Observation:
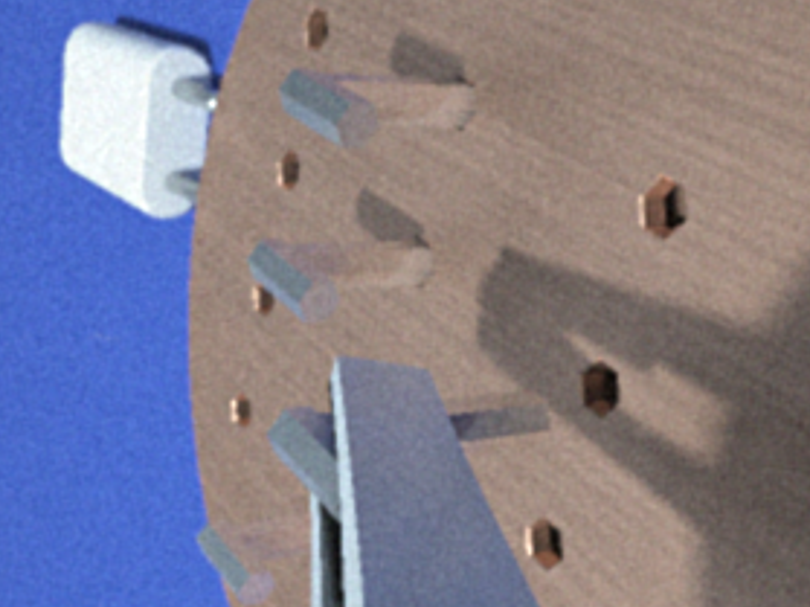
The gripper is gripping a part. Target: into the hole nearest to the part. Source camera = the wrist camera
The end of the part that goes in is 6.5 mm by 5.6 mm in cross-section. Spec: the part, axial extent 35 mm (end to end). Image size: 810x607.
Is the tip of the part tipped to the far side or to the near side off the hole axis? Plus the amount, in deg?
0°
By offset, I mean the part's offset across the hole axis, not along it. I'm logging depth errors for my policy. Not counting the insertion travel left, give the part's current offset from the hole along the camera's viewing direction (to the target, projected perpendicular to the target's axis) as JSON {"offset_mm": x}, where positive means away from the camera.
{"offset_mm": -1}
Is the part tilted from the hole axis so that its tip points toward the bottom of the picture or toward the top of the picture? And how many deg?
0°
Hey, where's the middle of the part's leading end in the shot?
(535, 416)
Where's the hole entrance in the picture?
(599, 388)
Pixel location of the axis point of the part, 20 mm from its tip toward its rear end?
(399, 433)
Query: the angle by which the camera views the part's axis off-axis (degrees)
48°
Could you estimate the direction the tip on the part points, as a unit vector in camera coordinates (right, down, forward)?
[0.87, -0.10, 0.48]
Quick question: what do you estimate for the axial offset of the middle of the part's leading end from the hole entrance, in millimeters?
12 mm
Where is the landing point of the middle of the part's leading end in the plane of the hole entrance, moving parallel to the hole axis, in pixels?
(608, 407)
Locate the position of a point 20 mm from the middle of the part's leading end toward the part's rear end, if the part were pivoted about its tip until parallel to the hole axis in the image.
(399, 433)
